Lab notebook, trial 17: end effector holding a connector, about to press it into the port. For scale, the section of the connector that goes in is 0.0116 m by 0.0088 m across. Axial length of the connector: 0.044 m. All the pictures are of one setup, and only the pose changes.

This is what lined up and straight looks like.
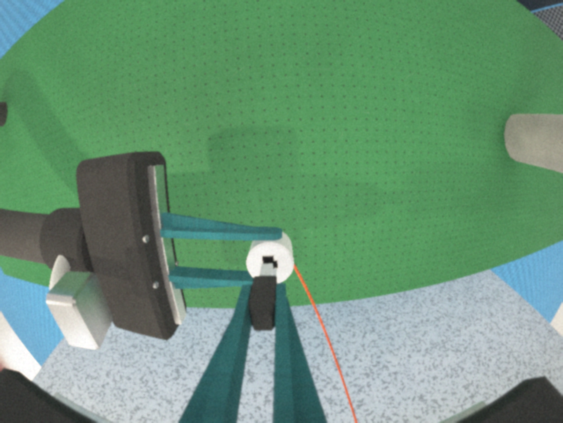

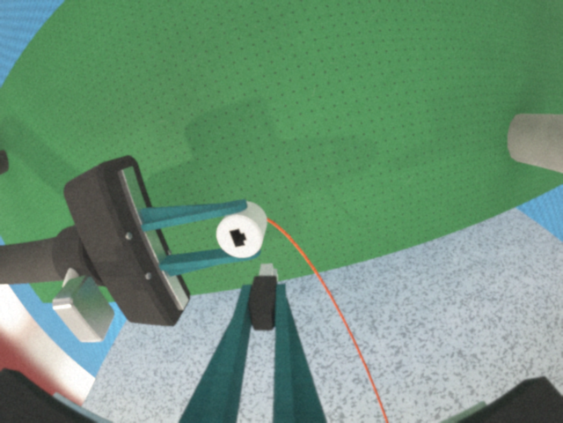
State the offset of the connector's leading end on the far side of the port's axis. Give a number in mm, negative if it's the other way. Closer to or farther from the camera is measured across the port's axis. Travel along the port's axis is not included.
7.0
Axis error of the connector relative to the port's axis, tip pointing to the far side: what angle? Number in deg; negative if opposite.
7
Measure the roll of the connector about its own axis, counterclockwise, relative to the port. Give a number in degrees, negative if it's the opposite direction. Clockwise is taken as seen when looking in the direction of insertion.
-12
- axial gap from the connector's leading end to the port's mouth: 14.8 mm

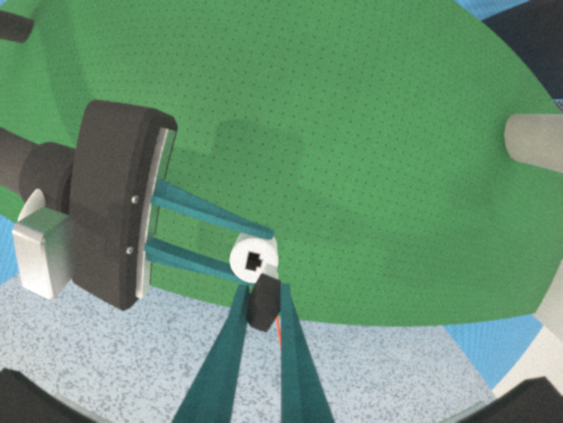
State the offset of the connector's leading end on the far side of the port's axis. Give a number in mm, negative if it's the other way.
2.8
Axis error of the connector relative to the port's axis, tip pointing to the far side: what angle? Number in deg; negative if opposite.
-3
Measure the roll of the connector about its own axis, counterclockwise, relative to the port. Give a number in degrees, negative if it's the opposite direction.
-11
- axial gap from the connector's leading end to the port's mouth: 6.9 mm
